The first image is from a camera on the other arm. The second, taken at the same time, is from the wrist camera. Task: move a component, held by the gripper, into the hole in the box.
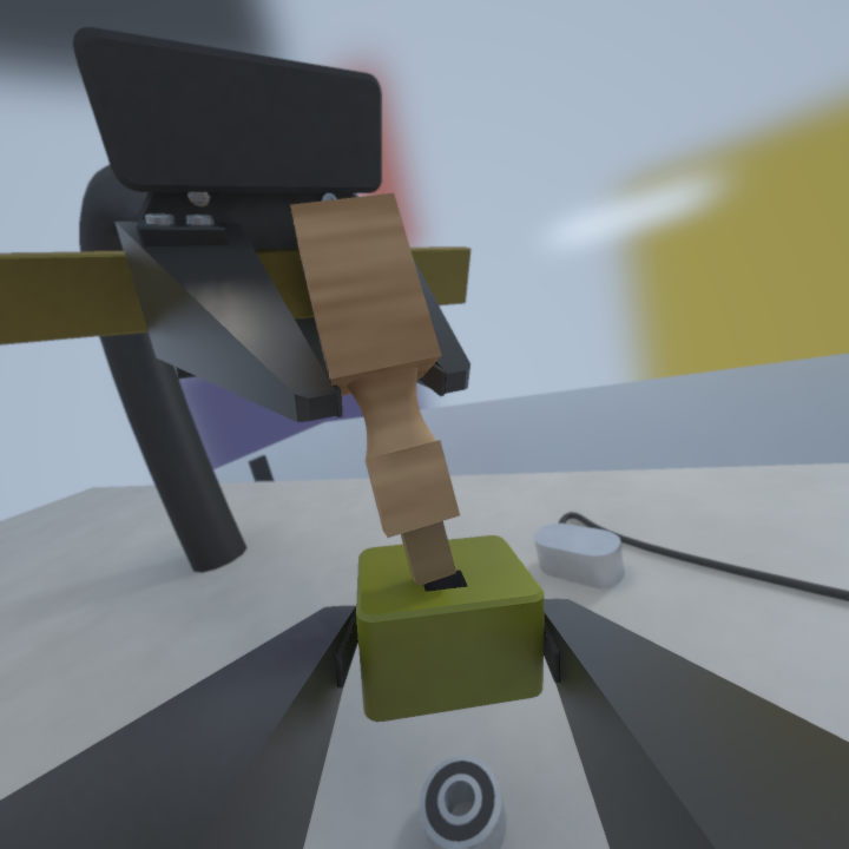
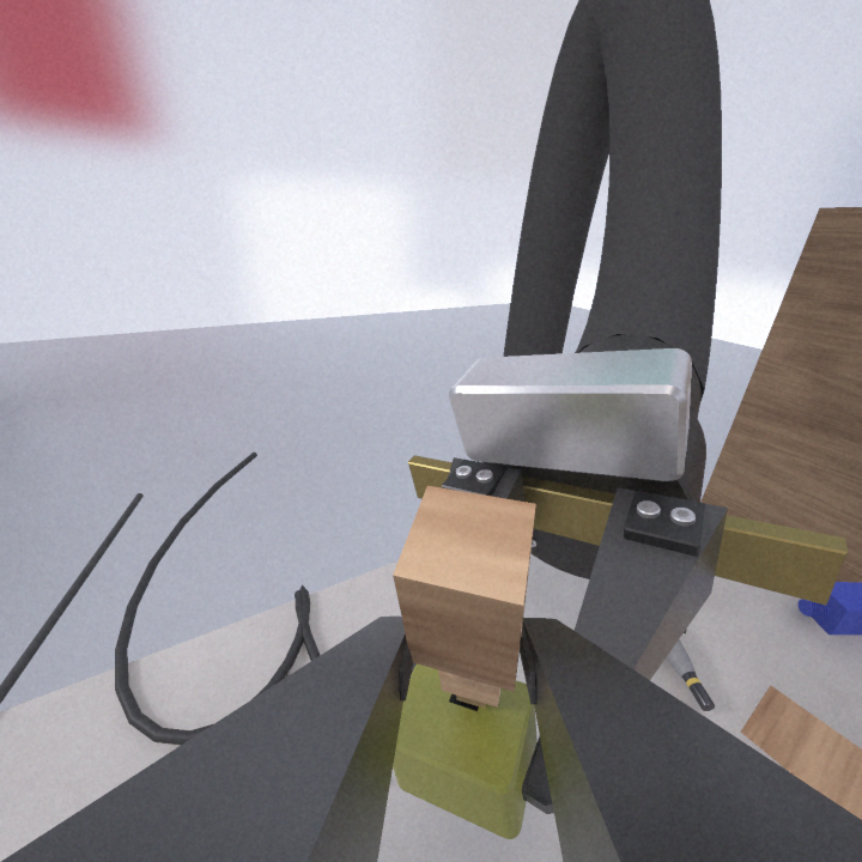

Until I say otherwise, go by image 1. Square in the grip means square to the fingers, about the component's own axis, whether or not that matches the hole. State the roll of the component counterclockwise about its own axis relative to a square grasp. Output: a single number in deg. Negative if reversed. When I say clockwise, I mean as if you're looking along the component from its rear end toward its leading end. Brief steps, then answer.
Across its leading end, its midline runs from [414, 582] to [452, 569]
Square in the fingers, that would run from [415, 583] to [450, 568]
So it's rolled about 13° clockwise
Answer: -13
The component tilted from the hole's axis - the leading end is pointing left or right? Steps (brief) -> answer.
Leading end at [433, 575]
50 mm back along its center line: [352, 261]
If it were straight, that would be at [419, 219]
The difference has a component of 76.4 px left
At about 6.99 px/mm, that's 76.4 / 6.99 = 10.9 mm
Its rear end leans asin(10.9 / 50) = 13° that way, so its leading end points right
Answer: right
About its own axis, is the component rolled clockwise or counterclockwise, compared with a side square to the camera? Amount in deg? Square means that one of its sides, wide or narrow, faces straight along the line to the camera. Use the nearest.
9 degrees counterclockwise
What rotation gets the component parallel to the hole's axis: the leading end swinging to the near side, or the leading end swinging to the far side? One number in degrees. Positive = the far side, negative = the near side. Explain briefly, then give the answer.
If it were straight, the component would be seen about 60° from end-on
It's seen about 73° from end-on
Its rear end leans 73 - 60 = 13° to the far side, so its leading end points to the near side
Answer: 13
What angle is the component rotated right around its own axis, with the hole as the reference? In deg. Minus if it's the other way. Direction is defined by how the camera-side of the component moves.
6
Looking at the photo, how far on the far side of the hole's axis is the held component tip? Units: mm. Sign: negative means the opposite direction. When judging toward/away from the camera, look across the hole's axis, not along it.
-0.7
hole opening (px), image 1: [443, 580]
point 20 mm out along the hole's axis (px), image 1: [439, 452]
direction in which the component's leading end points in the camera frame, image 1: [0.25, 0.97, -0.05]
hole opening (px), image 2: [466, 695]
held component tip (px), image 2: [473, 692]
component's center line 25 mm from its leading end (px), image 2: [472, 642]
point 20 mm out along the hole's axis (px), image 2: [454, 628]
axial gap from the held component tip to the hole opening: 1.2 mm
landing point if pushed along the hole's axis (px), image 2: [474, 696]
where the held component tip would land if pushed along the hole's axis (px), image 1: [433, 583]
